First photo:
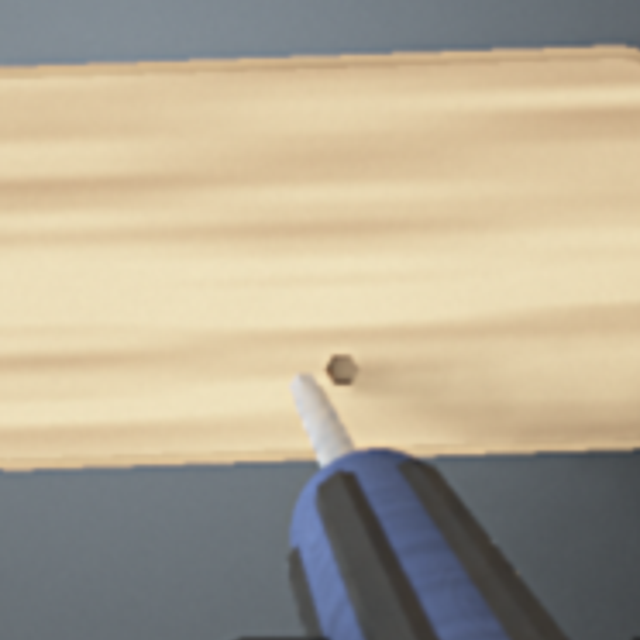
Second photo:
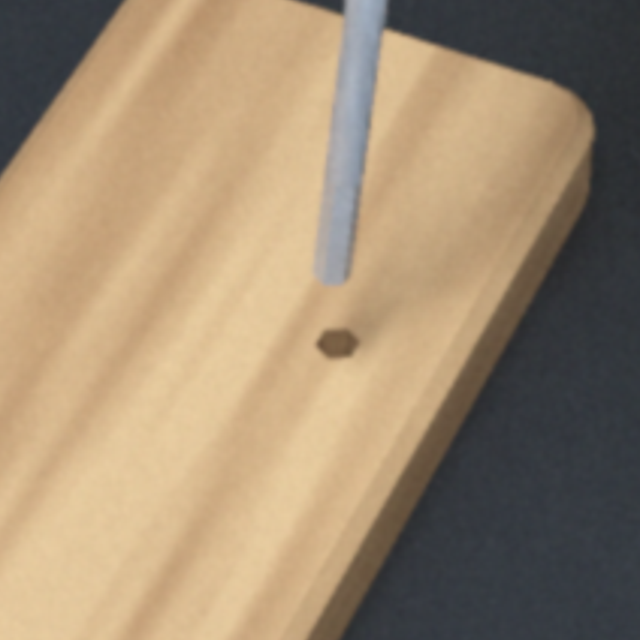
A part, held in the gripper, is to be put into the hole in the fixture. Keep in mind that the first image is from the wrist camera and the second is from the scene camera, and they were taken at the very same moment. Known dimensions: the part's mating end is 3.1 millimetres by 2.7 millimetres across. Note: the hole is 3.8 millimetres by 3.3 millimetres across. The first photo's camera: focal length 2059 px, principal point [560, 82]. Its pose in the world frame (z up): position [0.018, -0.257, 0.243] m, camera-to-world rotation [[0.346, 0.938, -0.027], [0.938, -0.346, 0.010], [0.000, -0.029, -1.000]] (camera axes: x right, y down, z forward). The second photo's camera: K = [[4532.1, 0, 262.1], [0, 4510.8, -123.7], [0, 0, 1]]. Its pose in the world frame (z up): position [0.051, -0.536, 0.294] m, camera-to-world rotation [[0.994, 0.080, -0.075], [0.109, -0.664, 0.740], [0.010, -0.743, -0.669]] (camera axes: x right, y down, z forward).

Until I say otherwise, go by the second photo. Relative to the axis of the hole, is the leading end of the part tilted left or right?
left
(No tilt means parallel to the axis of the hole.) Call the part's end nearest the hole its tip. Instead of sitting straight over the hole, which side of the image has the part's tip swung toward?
Left
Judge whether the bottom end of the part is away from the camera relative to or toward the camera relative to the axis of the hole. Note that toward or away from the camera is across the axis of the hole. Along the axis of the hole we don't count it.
toward
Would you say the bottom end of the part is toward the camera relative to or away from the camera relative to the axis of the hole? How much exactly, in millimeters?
toward, 2.7 mm
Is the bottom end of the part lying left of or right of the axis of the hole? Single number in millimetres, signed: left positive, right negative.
0.7
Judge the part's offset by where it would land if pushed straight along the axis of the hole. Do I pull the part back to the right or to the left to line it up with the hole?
right
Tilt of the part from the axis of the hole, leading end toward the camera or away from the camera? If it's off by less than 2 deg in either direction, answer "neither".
toward
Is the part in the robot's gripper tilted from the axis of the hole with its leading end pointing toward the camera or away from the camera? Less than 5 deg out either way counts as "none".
toward
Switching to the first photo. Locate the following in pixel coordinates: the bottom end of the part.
[304, 386]
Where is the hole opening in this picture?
[342, 369]
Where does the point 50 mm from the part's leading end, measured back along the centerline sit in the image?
[341, 461]
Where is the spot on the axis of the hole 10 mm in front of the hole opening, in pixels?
[331, 380]
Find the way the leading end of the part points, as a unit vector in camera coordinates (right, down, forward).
[-0.18, 0.03, 0.98]
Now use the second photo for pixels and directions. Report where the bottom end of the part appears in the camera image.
[331, 276]
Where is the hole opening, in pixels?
[337, 343]
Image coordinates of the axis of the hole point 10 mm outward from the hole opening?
[340, 259]
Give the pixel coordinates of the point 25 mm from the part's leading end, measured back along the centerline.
[364, 19]
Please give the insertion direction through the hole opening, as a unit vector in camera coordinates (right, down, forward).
[-0.01, 0.74, 0.67]
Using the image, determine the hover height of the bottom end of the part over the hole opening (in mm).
10.9 mm
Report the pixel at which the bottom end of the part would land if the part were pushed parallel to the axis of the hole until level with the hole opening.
[328, 368]
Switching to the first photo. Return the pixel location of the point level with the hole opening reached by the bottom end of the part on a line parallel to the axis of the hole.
[317, 374]
